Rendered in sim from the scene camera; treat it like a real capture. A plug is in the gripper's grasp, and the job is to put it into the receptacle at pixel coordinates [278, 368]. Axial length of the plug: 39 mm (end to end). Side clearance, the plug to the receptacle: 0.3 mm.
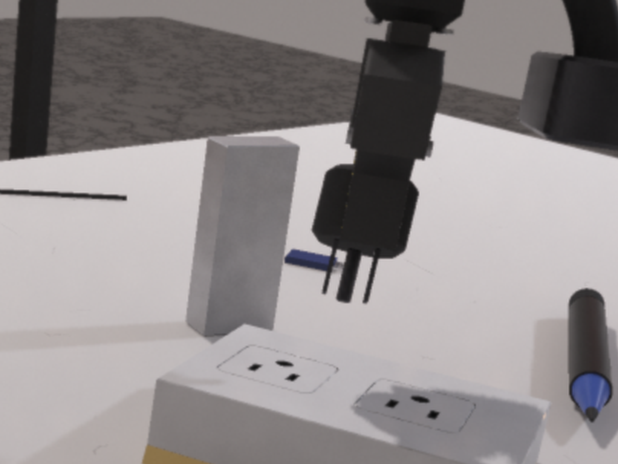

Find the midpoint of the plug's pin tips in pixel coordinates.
(343, 300)
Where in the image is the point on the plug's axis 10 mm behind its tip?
(351, 268)
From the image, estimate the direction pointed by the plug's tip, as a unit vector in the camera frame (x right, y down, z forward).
[-0.24, 0.97, -0.07]
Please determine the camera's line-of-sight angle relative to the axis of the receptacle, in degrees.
72
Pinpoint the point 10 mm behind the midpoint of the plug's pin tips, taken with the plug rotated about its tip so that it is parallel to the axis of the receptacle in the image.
(349, 268)
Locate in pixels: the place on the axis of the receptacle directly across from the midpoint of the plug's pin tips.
(292, 287)
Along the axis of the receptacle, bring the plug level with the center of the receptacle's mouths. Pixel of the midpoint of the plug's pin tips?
(328, 381)
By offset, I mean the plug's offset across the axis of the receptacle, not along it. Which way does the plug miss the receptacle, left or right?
right
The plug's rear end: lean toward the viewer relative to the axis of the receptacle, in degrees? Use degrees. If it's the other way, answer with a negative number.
-21
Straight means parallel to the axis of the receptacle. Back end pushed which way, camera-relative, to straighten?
Toward the camera.
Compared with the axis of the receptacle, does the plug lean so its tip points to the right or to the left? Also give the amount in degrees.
4 degrees left
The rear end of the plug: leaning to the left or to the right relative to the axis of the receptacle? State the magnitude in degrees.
4 degrees right
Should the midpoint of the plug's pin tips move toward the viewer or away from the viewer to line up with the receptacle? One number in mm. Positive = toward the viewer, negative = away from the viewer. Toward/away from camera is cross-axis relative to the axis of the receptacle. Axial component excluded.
-4.3
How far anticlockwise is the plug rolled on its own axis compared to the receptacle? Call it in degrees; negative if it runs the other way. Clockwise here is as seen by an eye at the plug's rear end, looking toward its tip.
14
